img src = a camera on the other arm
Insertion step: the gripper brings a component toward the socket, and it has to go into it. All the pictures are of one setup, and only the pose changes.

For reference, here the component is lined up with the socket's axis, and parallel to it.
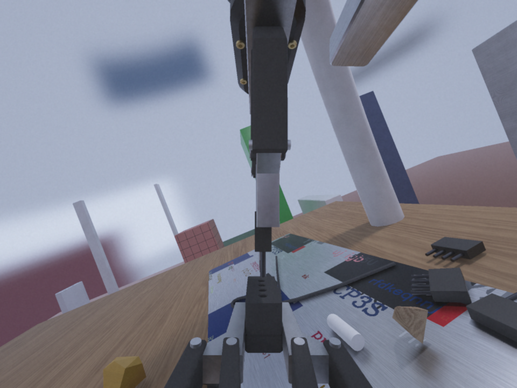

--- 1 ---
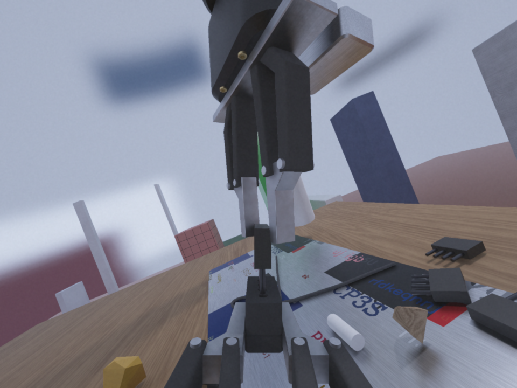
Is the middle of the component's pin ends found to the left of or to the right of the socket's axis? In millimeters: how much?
0.3 mm left

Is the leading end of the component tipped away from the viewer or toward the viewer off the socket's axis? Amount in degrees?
0.3° away

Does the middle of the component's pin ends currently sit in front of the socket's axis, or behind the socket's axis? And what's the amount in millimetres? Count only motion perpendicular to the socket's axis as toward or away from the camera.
0.3 mm behind

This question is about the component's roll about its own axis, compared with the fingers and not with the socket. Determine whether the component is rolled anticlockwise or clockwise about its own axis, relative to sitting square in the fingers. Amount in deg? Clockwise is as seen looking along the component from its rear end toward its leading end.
26.1° clockwise
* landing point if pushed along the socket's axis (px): (261, 287)
